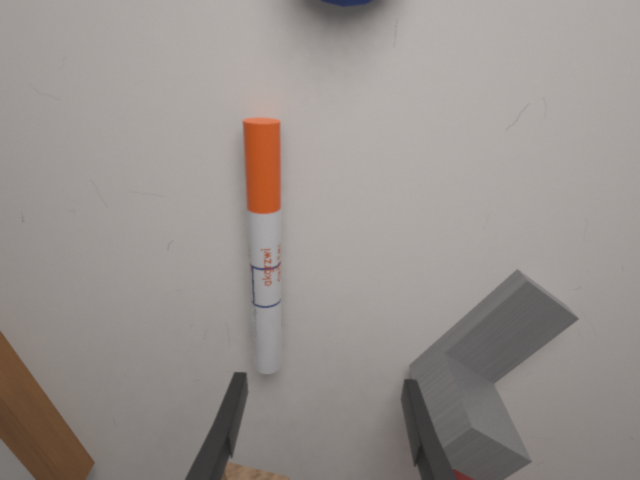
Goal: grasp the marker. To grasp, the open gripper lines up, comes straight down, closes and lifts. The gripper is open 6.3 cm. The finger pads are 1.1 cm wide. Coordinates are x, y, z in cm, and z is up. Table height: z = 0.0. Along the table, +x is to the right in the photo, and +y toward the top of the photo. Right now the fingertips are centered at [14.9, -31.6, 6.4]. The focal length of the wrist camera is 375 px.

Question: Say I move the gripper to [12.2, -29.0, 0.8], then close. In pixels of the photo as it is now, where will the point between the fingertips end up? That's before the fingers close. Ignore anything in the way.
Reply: [273, 260]

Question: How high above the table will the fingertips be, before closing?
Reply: 0.8 cm

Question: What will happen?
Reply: It's held firmly, and lifts cleanly.
